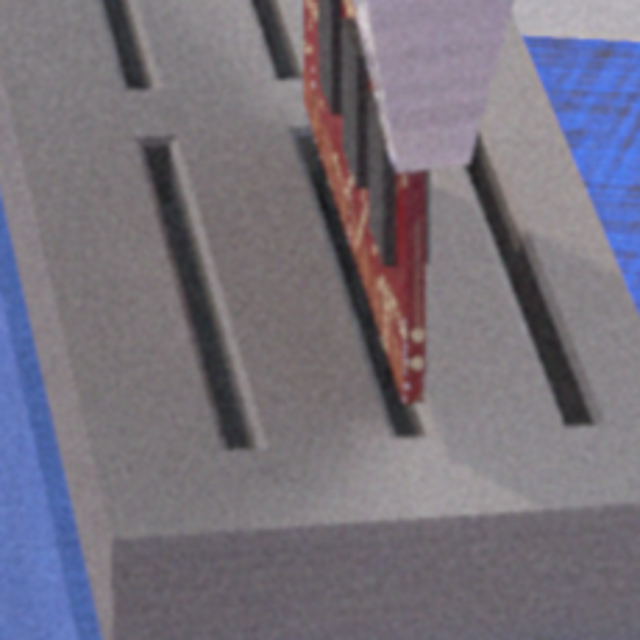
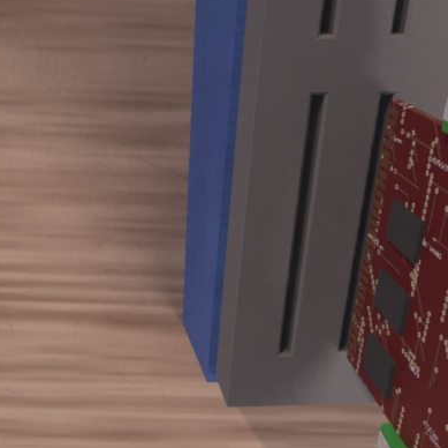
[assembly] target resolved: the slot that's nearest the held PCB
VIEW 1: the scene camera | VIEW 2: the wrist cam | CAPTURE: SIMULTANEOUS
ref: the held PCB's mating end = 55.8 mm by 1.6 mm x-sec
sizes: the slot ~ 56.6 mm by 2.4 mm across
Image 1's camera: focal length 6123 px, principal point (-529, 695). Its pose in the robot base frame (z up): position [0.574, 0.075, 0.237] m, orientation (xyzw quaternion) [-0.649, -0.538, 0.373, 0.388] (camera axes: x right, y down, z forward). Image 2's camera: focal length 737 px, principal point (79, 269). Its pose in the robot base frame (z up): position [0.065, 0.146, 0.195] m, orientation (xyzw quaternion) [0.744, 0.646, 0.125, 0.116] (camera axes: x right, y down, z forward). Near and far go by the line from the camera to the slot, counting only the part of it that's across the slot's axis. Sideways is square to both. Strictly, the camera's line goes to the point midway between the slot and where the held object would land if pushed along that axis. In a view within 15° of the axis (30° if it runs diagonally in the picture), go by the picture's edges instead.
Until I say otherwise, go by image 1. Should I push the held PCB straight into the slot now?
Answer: Yes. It's lined up and straight, so guide it straight in.
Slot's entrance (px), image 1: (358, 274)
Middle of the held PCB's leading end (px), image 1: (361, 247)
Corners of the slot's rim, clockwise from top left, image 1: (296, 130), (323, 128), (427, 432), (397, 434)
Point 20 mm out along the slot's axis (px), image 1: (360, 51)
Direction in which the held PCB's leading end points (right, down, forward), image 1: [0.08, 0.86, 0.50]
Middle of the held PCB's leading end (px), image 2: (370, 238)
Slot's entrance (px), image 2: (365, 233)
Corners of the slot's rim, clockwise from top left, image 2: (382, 95), (394, 94), (350, 352), (339, 352)
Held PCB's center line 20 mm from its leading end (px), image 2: (414, 282)
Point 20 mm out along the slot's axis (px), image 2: (408, 275)
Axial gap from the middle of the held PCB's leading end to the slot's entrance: 2.4 mm
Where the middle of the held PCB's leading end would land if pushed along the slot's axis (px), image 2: (366, 233)
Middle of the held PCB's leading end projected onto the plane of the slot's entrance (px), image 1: (361, 273)
